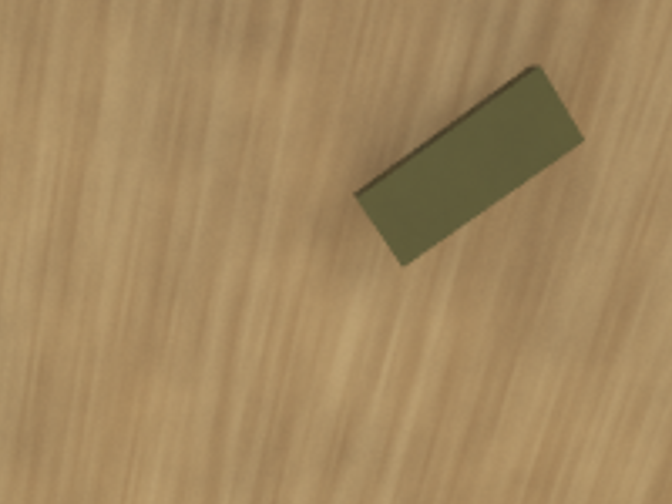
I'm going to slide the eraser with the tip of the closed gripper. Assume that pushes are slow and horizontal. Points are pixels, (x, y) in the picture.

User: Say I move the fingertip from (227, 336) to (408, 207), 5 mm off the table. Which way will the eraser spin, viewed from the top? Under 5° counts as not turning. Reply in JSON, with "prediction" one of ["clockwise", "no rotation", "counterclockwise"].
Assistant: {"prediction": "no rotation"}
